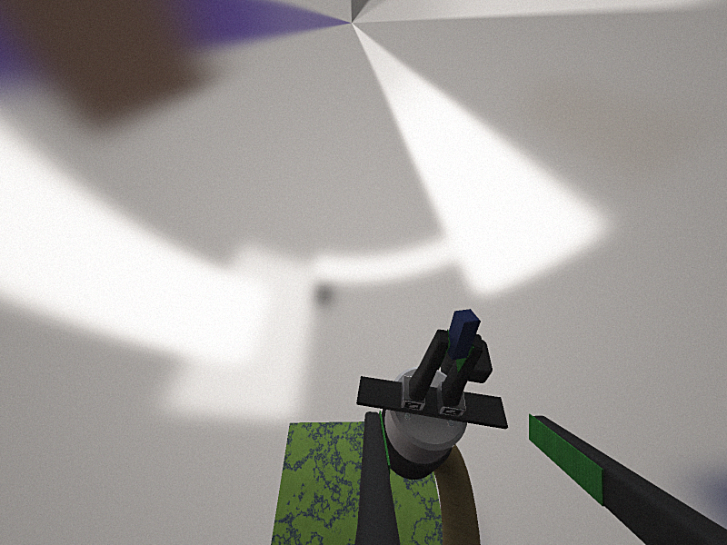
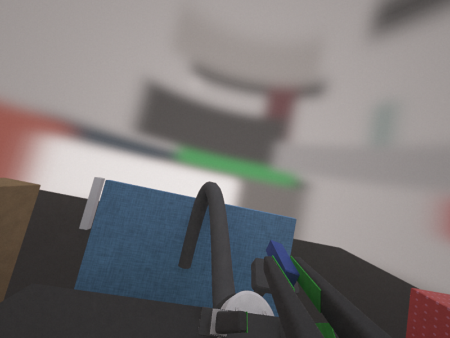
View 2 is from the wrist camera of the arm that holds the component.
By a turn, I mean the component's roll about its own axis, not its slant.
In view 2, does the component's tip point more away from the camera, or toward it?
Away
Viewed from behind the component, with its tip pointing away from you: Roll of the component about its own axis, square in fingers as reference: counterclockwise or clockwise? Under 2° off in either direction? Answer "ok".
Clockwise
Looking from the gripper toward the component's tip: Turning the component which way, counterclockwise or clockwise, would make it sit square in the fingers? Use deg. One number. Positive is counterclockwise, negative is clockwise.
20
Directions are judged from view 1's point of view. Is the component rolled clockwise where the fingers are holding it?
No
